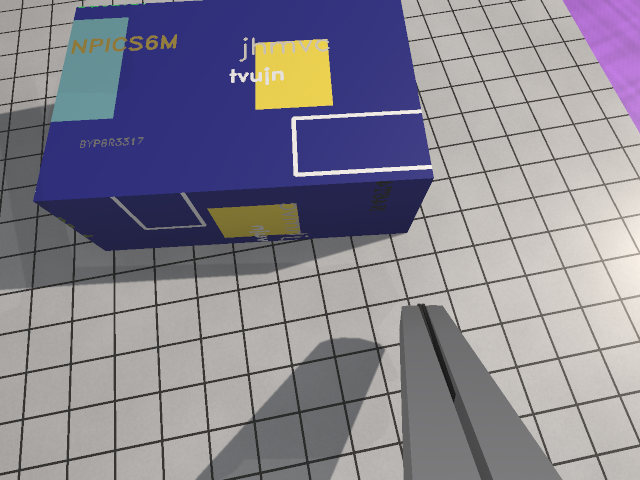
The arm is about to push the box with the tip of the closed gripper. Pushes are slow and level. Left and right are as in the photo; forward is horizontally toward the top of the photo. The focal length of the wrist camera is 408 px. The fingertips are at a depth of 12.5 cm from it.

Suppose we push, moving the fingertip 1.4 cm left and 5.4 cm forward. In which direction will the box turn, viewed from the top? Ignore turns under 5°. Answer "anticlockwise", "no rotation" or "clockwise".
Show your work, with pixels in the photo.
The push goes from [419, 314] to [365, 164].
In the photo, it goes mostly up.
The center of mass is at [248, 124]. Projected to the push's height, it's at [250, 133].
The push's line passes right of the center of mass.
Pushing up, right of the center of mass, turns it counterclockwise.
Answer: anticlockwise

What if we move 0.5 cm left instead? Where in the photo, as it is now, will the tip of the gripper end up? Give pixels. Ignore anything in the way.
[402, 314]
